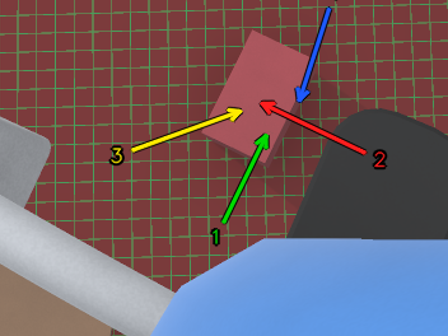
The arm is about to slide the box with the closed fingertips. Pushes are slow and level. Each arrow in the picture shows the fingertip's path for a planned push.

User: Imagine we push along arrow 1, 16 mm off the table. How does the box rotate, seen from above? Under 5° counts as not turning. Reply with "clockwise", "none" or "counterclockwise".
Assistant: counterclockwise
